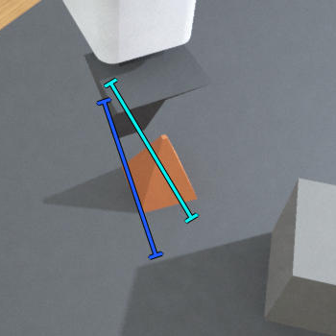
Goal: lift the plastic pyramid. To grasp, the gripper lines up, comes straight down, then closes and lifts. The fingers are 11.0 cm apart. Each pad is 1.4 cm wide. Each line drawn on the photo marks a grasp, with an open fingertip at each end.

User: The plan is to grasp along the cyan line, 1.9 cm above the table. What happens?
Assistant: It's held firmly, and lifts cleanly.
